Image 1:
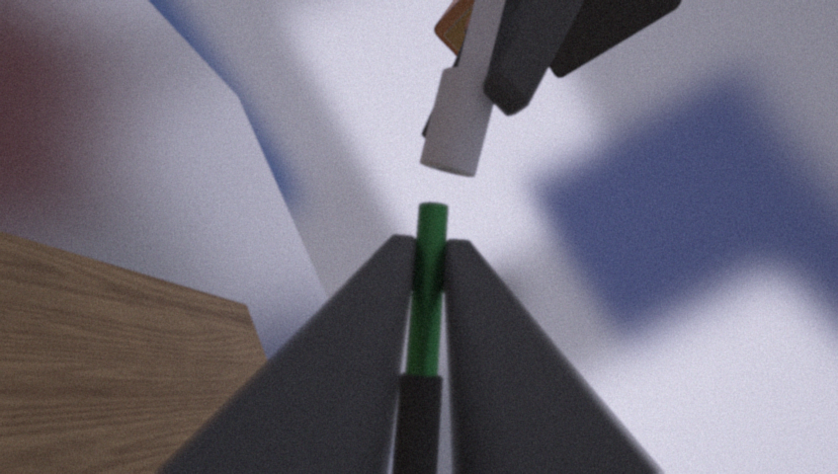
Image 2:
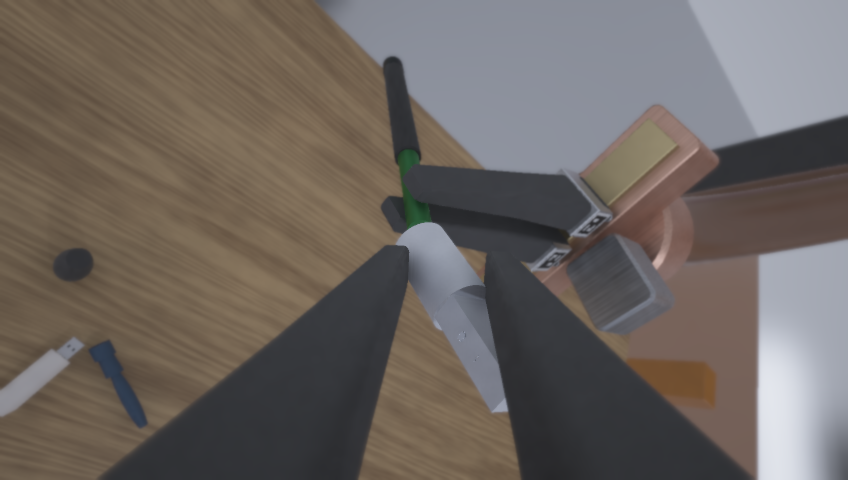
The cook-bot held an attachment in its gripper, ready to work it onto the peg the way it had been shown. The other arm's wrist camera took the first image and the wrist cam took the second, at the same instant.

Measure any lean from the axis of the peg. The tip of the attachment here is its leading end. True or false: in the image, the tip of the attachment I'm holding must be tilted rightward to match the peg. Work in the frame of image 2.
True

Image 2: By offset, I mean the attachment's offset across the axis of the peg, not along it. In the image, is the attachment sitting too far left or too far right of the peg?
Left

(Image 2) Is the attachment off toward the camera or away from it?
toward

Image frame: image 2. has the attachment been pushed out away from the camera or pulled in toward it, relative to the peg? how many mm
pulled in toward the camera, 5 mm

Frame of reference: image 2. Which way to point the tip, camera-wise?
Away from the camera.

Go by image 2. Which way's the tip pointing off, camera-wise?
Toward the camera.

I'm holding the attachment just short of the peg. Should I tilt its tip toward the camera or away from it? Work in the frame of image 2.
Away from the camera.
